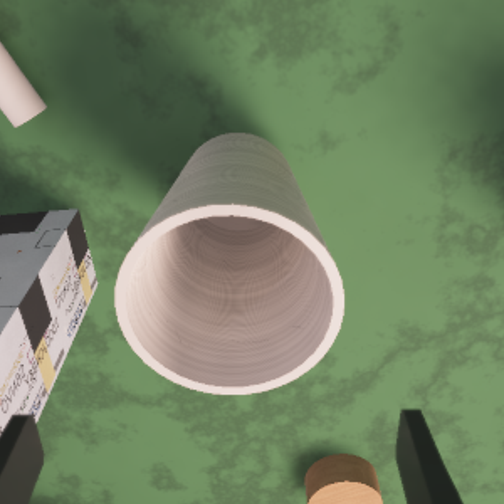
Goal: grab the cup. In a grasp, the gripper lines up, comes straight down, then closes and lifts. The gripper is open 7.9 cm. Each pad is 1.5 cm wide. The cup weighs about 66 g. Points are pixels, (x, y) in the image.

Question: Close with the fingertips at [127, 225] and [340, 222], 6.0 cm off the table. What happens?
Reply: It's held firmly, and lifts cleanly.
